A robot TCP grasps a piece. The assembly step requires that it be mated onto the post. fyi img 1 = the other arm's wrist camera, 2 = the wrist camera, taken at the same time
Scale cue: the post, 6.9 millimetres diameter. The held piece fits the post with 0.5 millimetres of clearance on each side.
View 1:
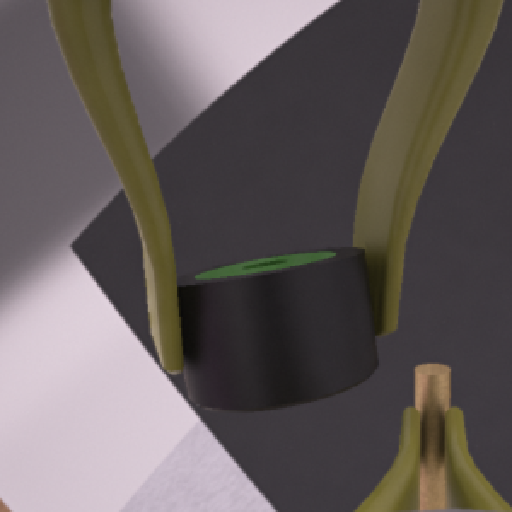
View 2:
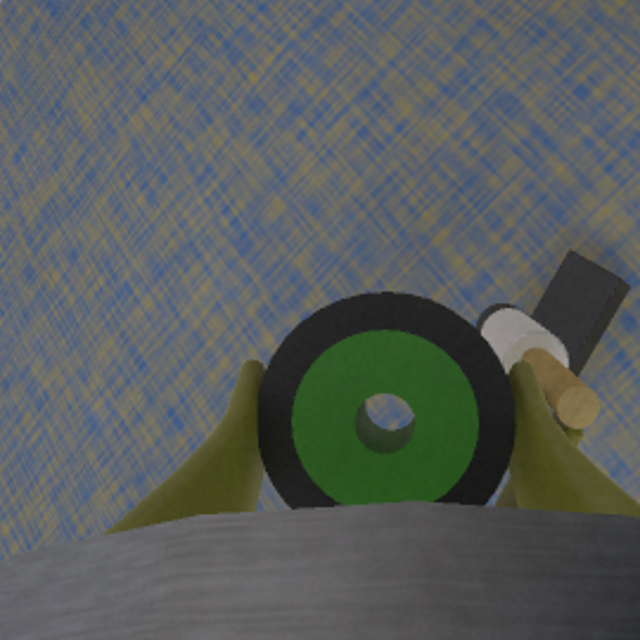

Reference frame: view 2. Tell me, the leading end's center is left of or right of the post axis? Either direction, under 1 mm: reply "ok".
Left
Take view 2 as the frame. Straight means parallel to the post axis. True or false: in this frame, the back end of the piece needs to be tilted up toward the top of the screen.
False
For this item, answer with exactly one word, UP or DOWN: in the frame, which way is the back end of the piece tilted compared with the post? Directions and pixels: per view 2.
UP
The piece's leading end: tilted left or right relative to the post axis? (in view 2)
Right
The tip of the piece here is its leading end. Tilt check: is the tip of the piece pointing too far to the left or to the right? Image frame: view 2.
right
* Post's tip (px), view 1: (432, 369)
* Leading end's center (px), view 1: (283, 379)
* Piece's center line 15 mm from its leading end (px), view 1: (269, 294)
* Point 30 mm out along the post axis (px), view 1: (433, 212)
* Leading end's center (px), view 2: (391, 404)
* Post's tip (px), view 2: (578, 407)
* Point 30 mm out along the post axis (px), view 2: (629, 459)
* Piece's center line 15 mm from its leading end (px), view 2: (386, 418)
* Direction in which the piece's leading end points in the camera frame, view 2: [0.06, -0.12, 0.99]
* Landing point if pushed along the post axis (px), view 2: (391, 399)
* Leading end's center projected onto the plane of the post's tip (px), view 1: (285, 396)
